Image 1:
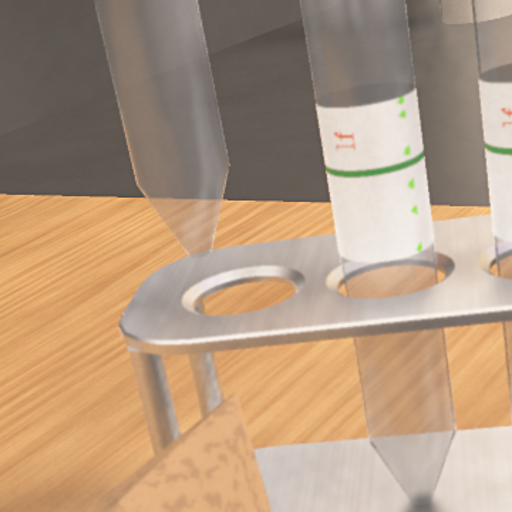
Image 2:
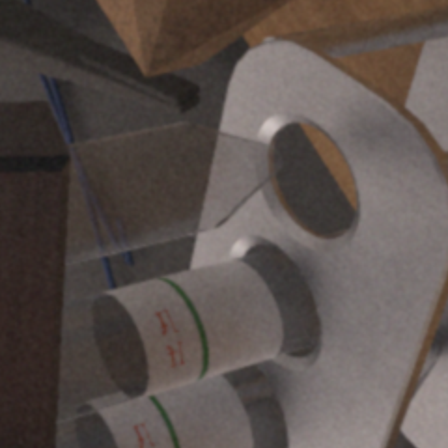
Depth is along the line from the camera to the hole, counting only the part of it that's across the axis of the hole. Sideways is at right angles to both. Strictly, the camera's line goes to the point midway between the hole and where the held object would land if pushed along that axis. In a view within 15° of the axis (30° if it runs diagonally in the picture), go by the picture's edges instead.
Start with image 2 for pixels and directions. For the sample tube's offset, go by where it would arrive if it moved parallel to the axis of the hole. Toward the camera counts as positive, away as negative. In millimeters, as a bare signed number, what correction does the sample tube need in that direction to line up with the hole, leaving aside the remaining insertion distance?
-4.1
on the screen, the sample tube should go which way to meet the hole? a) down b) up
a
